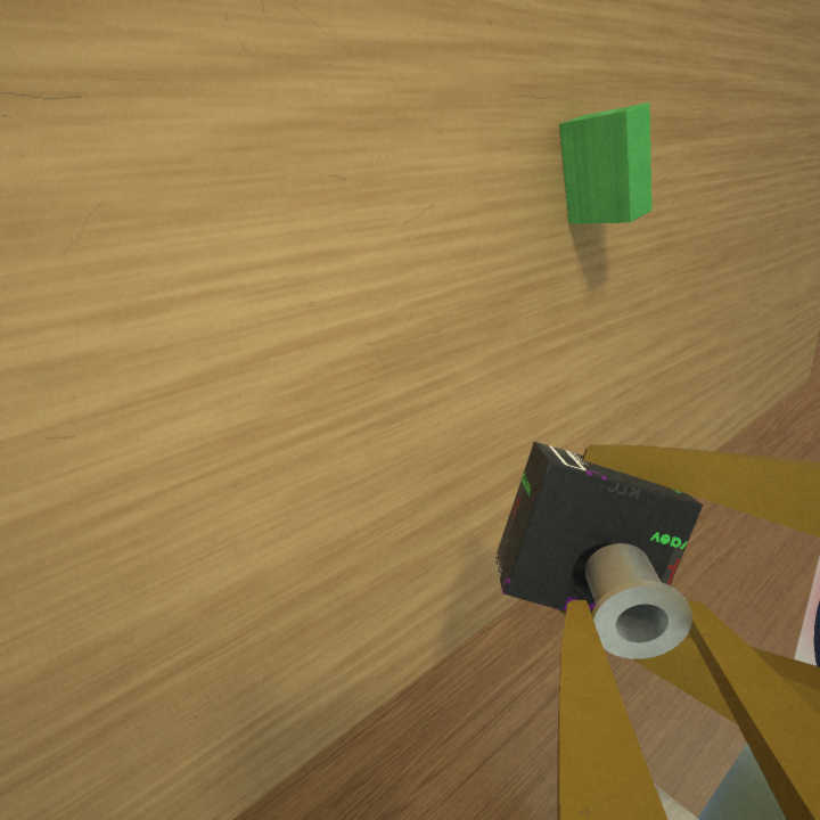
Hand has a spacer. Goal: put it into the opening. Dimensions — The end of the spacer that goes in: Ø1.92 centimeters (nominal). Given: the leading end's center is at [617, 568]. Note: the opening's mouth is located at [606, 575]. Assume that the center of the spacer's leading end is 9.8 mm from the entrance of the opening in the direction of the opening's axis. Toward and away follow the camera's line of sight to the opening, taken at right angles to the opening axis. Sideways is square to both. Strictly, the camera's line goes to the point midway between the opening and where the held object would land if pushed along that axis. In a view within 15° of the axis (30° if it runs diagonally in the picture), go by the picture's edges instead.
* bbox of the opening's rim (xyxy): [573, 546, 638, 604]
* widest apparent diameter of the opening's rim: 65 px
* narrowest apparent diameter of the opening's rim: 58 px
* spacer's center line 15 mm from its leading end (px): [633, 605]
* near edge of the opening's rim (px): [589, 550]
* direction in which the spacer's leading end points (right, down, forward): [0.05, -0.40, 0.92]
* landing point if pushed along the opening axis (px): [606, 554]
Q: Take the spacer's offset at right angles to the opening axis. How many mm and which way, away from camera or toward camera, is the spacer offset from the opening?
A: 6.1 mm toward the camera.
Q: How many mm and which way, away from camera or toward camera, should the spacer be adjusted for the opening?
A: 6.1 mm away from the camera.
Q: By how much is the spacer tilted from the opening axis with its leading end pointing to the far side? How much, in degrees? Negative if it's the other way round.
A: -11
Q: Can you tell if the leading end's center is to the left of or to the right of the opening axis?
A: right
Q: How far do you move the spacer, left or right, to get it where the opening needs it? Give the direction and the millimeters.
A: 4.0 mm left
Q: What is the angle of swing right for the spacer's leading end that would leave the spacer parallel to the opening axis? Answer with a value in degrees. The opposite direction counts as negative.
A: -8
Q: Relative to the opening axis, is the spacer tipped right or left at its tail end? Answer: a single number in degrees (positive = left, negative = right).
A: +8
